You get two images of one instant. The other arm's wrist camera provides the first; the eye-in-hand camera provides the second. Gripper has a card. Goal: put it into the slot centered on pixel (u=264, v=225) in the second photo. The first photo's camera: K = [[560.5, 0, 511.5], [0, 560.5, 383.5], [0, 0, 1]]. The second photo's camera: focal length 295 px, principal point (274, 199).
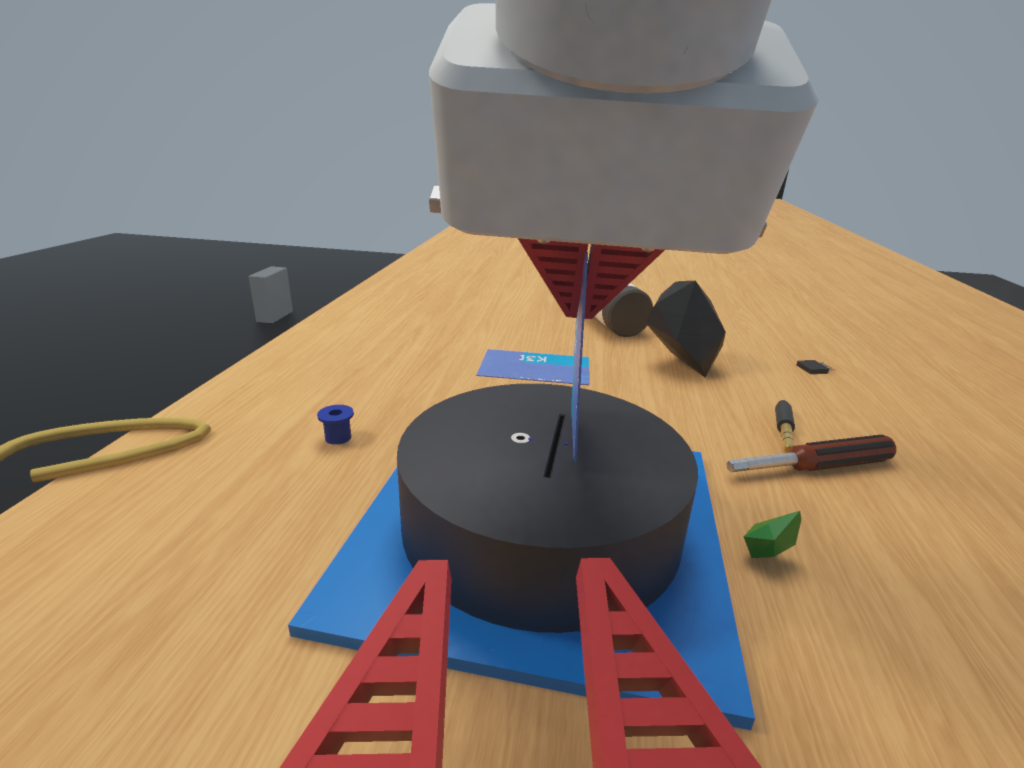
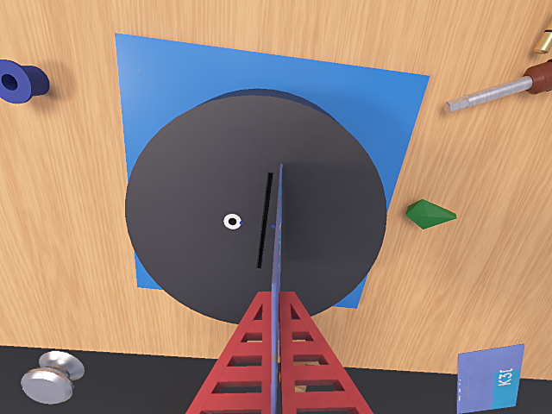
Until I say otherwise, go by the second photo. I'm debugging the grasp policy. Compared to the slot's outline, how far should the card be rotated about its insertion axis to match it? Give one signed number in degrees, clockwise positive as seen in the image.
6.7°
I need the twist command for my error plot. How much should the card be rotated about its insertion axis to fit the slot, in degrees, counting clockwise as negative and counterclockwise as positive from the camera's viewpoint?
-6.7°
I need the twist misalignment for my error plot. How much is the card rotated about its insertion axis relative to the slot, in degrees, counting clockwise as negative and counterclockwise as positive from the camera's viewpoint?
6.7°
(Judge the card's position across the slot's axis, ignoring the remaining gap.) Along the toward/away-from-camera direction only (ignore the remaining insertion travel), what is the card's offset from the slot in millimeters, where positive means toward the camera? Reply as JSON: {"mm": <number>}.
{"mm": 5.8}
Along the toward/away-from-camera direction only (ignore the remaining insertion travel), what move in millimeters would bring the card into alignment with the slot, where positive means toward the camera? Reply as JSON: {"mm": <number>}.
{"mm": -5.8}
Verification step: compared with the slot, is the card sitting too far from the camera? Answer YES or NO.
NO
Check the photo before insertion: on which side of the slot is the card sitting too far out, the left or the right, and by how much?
The right, 7.8 mm
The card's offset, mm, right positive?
7.8 mm
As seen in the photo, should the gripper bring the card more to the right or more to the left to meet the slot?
It should bring it more to the left.
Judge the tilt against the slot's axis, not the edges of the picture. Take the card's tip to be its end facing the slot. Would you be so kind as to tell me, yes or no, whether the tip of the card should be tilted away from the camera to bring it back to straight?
No
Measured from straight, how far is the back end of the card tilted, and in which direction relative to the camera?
2.7°, toward the camera
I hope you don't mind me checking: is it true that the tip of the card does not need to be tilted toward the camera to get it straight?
No
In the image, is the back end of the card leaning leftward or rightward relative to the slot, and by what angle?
Leftward, 1.9°
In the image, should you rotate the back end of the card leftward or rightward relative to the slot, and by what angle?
Rightward, 1.9°
